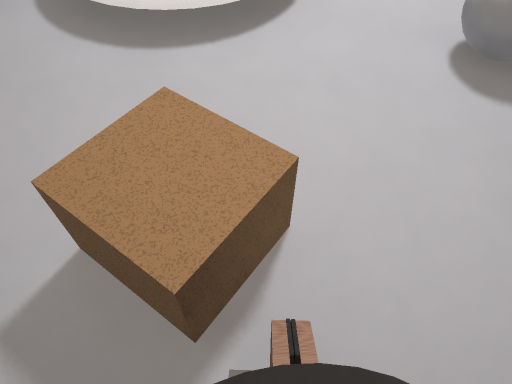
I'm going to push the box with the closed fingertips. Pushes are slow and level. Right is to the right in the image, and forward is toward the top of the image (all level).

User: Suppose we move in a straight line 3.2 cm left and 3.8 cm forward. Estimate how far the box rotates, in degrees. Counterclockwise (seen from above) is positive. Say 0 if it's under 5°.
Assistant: 0

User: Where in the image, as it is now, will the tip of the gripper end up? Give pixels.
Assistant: (199, 239)

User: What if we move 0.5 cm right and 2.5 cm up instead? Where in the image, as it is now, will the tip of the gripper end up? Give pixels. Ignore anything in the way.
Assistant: (314, 314)
